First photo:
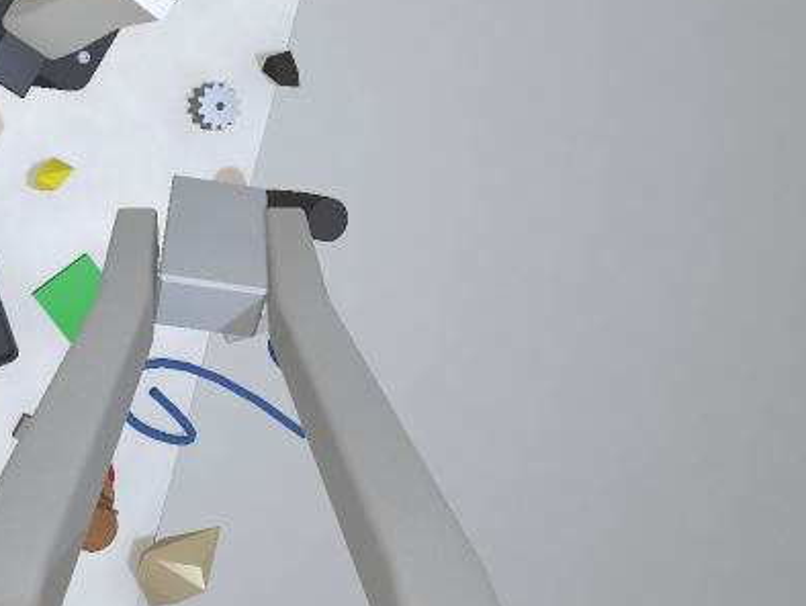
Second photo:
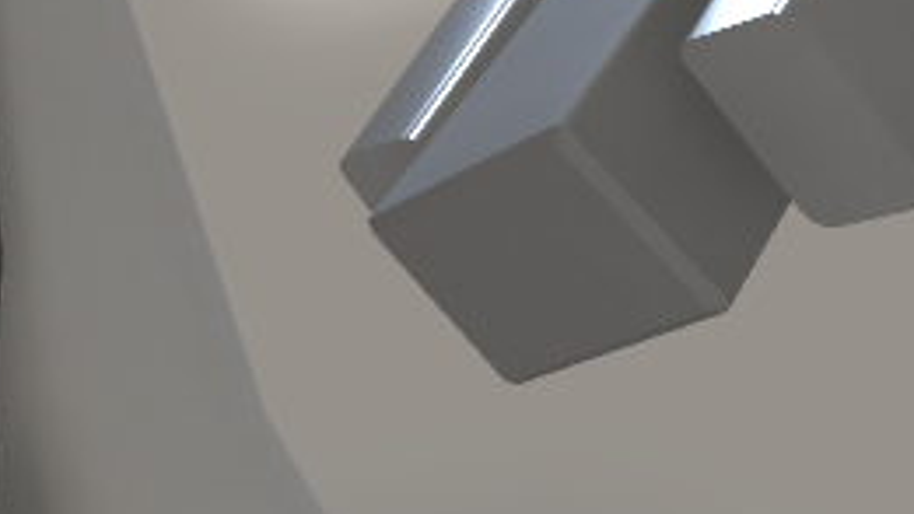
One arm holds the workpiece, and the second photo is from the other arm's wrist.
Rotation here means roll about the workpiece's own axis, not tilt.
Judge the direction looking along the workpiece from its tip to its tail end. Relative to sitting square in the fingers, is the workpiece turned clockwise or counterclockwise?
counterclockwise
